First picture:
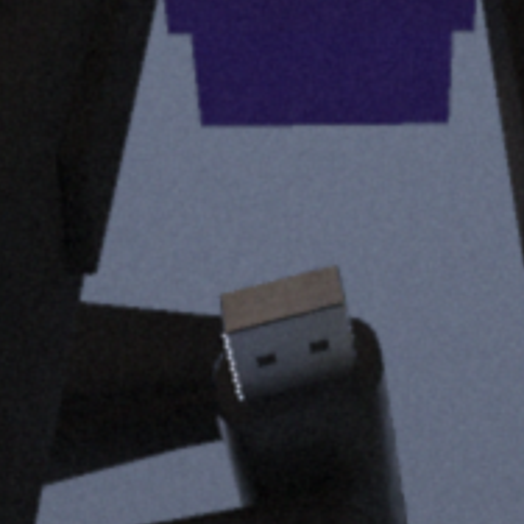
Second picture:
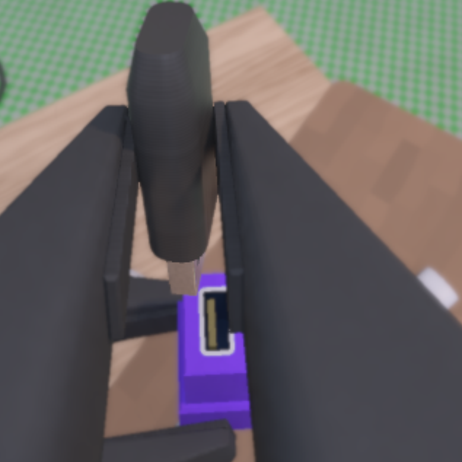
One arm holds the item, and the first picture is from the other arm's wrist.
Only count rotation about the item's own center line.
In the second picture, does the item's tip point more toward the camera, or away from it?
Away
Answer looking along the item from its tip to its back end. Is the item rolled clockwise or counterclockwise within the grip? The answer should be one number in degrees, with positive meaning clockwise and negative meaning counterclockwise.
-12
